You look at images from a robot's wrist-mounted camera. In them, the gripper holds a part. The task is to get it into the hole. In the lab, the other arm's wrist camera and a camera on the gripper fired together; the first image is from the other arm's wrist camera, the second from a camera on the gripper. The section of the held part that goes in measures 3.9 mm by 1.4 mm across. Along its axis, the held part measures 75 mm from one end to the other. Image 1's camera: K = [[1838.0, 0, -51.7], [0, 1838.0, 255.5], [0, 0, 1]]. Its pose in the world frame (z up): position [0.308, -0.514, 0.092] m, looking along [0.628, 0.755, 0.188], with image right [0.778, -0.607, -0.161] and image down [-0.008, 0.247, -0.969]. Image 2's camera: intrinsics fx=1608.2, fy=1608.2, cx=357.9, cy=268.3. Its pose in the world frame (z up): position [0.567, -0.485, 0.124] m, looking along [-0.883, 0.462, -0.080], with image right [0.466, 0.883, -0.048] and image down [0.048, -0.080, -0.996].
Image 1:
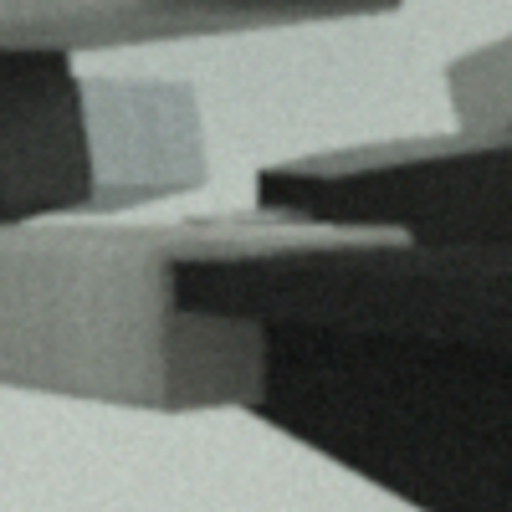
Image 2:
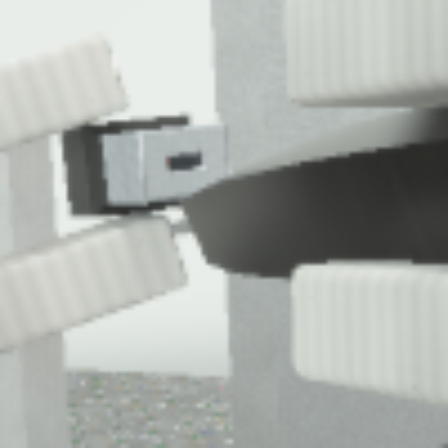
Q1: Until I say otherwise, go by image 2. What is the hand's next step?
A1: Tilt the part's tail end 3.6° toward the bottom of the picture, pivoting on its leading end. Turn it 17.8° clockwise, as seen from its tail end. Move the part 6 mm toward the top of the picture and 1 mm further from the camera. Then push it straight in.
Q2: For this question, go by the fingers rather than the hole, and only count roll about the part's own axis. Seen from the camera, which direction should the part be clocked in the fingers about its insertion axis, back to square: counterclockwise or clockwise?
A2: clockwise
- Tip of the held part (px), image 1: (198, 228)
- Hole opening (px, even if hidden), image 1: (157, 149)
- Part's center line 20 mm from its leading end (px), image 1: (365, 209)
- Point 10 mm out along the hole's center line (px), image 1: (246, 151)
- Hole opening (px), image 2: (186, 162)
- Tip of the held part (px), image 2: (185, 223)
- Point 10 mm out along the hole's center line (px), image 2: (223, 159)
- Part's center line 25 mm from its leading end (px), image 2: (283, 207)
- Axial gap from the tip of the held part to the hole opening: 1 mm
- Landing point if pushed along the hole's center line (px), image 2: (180, 222)
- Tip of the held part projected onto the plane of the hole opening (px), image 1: (184, 228)
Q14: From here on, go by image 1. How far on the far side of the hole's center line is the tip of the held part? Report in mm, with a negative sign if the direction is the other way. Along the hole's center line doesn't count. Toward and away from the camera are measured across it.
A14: -3
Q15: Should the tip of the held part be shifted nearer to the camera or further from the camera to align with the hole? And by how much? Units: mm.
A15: 3 mm further
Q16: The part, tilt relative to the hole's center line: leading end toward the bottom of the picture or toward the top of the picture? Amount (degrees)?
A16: 3.5° down
